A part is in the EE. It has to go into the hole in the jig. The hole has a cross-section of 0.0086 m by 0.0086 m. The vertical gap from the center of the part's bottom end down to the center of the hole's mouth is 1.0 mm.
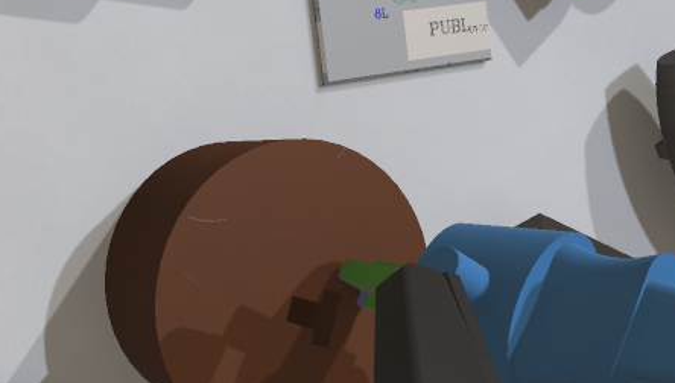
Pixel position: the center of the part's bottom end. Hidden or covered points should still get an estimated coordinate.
(358,278)

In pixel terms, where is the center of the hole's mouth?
(312,315)

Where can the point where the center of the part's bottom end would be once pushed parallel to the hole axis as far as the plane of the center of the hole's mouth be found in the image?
(354,277)

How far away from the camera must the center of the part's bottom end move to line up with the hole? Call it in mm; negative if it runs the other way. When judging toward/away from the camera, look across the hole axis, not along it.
-6

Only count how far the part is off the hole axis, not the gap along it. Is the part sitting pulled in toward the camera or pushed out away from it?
Pushed out away from the camera, 6 mm.

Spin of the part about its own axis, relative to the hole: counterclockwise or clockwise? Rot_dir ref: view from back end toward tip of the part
clockwise

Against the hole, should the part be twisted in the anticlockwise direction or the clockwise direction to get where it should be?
anticlockwise

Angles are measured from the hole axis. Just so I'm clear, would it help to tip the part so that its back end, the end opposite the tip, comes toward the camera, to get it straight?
Yes

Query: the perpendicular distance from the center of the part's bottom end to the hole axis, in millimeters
9 mm
